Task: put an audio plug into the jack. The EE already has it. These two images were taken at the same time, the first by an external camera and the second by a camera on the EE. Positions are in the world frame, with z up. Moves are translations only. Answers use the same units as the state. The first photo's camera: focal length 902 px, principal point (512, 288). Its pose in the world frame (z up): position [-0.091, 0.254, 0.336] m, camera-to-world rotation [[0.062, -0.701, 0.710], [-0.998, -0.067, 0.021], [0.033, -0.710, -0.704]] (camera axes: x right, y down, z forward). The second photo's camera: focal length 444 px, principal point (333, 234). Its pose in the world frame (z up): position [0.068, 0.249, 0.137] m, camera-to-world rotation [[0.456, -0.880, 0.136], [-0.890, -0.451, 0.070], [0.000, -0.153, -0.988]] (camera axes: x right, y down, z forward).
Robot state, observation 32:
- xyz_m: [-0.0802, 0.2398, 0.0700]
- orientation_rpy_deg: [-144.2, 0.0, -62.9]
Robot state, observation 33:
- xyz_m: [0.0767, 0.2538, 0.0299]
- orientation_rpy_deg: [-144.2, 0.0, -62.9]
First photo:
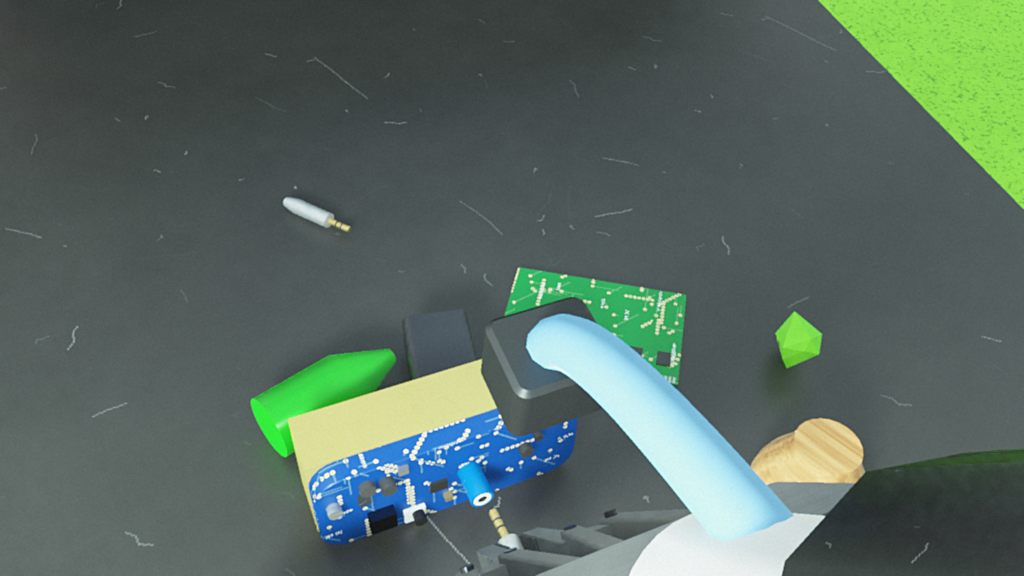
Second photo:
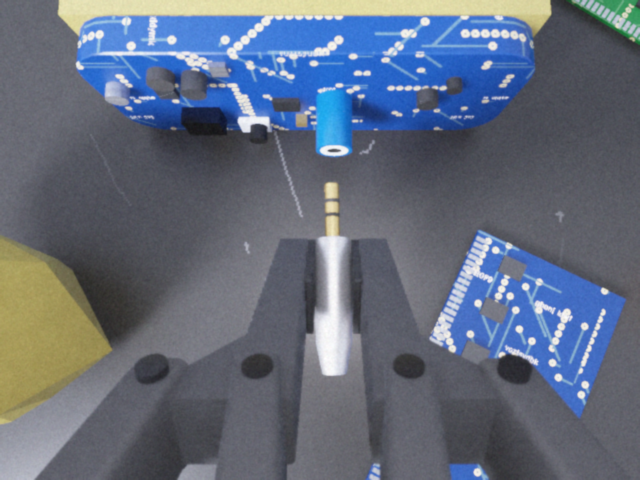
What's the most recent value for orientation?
[-144.2, 0.0, -62.9]
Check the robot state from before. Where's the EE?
[0.0767, 0.2538, 0.0299]
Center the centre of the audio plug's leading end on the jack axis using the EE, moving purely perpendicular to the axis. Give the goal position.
[0.0770, 0.2532, 0.0211]
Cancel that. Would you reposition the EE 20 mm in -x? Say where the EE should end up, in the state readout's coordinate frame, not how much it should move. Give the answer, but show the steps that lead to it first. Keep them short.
Now at [0.0767, 0.2538, 0.0299]
Move by [-0.0200, 0.0000, 0.0000]
x: 0.0767 - 0.0200 = 0.0567
y: 0.2538 + 0.0000 = 0.2538
z: 0.0299 + 0.0000 = 0.0299
=> [0.0567, 0.2538, 0.0299]
